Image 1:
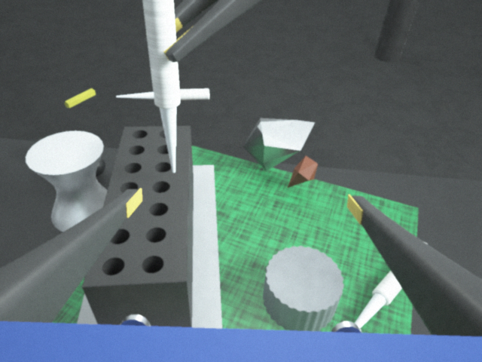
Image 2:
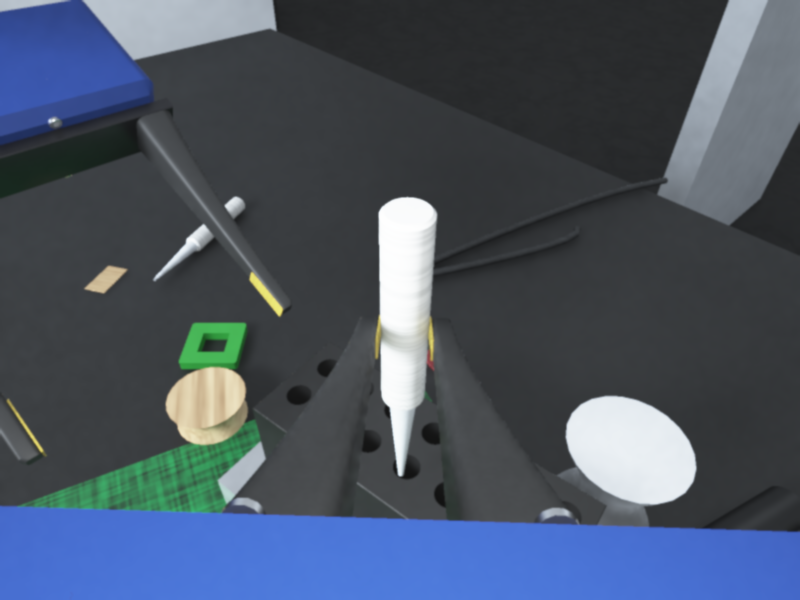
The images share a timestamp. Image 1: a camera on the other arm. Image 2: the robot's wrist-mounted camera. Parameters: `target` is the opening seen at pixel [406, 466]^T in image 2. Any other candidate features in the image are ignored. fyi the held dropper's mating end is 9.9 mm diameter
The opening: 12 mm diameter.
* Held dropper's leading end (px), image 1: x=173, y=171
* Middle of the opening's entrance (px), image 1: x=161, y=186
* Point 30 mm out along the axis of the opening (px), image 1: x=156, y=151
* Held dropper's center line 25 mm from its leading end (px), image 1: x=171, y=140
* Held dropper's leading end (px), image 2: x=400, y=473
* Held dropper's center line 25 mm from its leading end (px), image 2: x=401, y=438
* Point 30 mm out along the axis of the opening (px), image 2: x=408, y=425
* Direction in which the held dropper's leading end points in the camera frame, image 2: [-0.01, 0.74, 0.68]
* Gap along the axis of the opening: 10.1 mm
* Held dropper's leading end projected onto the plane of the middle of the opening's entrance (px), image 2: x=400, y=486
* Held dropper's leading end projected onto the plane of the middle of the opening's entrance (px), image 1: x=175, y=183

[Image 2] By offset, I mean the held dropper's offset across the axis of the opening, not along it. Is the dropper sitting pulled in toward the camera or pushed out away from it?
Pulled in toward the camera, 9.5 mm.

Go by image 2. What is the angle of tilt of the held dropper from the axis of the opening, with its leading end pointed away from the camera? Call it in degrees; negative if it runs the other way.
1
